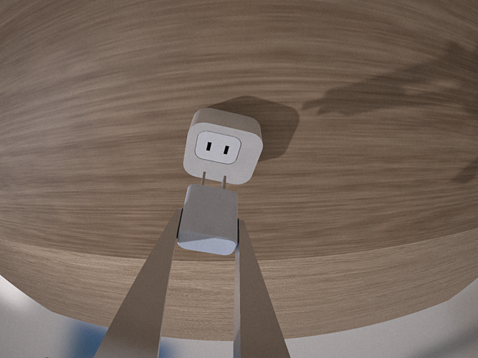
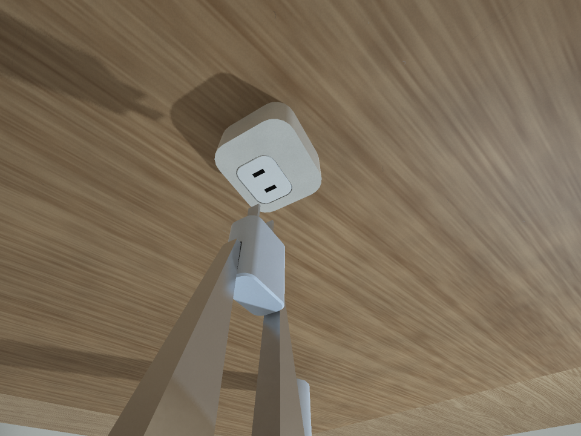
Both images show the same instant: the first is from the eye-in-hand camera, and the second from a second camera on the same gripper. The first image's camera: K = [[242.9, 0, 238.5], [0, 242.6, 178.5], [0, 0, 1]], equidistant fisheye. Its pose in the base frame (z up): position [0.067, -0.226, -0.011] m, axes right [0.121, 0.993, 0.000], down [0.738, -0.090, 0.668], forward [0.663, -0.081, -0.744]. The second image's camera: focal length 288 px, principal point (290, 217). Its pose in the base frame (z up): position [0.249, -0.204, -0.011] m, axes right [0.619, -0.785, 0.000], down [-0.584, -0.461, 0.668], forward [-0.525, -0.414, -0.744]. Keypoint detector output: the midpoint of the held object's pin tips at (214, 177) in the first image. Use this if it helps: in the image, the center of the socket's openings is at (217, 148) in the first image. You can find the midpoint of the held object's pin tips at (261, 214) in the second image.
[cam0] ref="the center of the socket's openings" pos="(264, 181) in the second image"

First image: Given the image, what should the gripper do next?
It's lined up and straight, so push it straight in.
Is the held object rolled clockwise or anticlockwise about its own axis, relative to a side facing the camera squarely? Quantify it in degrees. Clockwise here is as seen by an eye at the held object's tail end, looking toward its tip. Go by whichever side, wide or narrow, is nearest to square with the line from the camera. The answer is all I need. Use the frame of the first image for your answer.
clockwise, 6°
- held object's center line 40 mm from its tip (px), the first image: (208, 230)
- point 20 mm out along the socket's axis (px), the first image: (215, 165)
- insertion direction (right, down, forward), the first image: [0.00, -0.67, 0.74]
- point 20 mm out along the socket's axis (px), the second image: (262, 202)
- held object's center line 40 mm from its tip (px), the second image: (254, 278)
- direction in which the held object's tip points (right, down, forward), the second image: [-0.01, -0.67, 0.75]
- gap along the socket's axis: 30.4 mm
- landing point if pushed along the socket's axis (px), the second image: (265, 180)
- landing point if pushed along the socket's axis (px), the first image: (217, 148)
